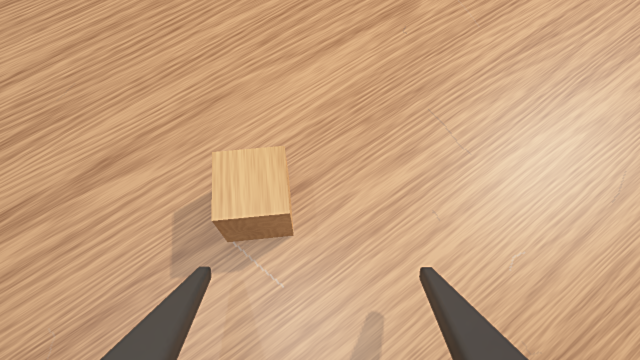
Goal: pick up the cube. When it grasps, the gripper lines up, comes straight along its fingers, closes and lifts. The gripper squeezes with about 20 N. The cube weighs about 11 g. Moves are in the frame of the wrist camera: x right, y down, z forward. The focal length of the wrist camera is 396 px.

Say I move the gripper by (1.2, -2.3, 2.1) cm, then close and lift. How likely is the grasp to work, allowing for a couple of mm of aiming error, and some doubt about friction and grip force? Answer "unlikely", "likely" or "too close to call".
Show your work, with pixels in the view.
Open fingertips: (258, 199) and (438, 200)
Their height above the table: 1.0 cm
Way in: a finger hits the cube at (243, 217).
Answer: unlikely

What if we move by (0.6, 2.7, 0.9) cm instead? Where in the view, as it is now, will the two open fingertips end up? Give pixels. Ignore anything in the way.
(235, 343) and (430, 343)
